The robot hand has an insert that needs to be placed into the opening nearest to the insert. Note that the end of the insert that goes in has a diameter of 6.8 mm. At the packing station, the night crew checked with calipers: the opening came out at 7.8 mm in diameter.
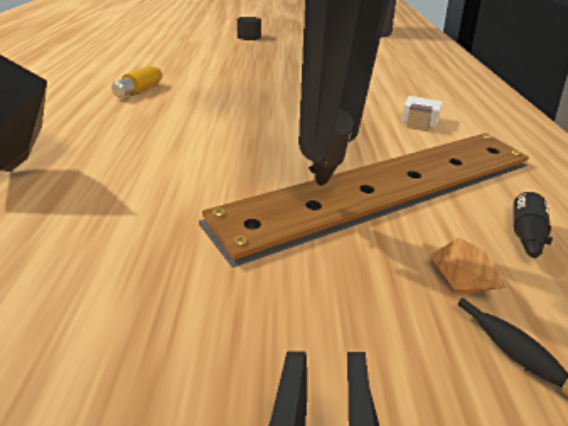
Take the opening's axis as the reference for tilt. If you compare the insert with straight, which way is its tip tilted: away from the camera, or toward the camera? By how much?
Away from the camera, 19 degrees
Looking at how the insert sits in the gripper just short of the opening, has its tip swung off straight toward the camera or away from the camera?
Its tip has swung 19° away from the camera.
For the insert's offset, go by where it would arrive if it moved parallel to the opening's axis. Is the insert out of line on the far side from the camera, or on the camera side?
On the far side from the camera, 3.5 mm.
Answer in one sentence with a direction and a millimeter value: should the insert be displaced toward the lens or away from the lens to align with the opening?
It should be displaced 3.5 mm toward the lens.
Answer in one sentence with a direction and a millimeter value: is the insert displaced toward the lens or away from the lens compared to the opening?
It is displaced 3.5 mm away from the lens.
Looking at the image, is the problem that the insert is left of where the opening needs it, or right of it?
It's right of it.
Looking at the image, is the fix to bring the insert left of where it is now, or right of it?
The fix is to bring it left.
